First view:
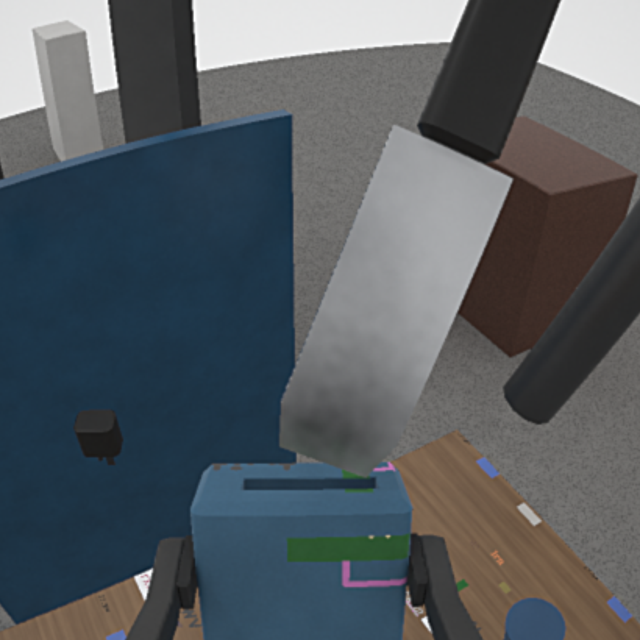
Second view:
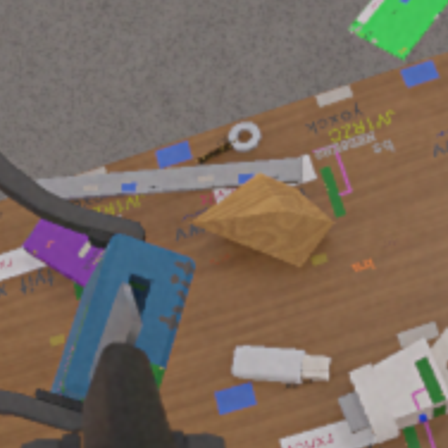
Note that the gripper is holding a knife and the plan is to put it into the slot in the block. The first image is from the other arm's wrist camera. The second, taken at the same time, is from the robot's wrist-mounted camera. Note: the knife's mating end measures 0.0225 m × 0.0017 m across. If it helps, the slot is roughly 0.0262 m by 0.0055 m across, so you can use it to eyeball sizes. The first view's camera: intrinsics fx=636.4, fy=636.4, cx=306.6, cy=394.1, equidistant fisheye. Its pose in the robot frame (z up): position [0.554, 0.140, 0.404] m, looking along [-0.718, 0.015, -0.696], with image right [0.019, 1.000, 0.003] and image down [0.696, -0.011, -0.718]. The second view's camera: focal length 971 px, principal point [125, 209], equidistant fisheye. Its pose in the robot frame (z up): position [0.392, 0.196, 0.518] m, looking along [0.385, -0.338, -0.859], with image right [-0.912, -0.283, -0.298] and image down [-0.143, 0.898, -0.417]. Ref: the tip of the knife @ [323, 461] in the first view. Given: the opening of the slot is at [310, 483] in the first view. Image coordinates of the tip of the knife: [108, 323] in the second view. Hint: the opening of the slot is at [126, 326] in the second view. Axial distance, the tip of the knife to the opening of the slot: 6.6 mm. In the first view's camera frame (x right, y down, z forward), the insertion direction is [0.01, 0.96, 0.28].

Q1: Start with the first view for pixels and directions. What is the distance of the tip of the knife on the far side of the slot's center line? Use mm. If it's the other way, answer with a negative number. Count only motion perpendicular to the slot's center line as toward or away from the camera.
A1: -4.9
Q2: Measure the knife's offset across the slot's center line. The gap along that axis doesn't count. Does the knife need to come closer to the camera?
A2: No.
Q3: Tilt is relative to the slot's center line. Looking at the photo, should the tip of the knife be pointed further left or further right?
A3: It should be pointed further right.
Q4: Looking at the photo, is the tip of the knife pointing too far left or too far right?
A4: It's pointing too far left.
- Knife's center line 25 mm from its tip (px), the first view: [376, 336]
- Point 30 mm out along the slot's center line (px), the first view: [309, 330]
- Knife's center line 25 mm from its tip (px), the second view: [110, 344]
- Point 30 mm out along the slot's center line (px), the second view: [149, 300]
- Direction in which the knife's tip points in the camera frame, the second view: [-0.04, -0.05, 1.00]
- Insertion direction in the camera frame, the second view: [-0.16, 0.30, 0.94]
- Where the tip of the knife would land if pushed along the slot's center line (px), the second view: [104, 329]
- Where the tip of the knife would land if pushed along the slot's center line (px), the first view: [322, 494]
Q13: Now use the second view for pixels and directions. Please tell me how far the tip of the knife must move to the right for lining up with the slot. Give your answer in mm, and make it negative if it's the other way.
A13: 5.4
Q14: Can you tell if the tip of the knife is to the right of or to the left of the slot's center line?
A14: Left
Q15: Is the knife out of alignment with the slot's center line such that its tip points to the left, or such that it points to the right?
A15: Right
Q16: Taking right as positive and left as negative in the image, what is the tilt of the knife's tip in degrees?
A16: 7°
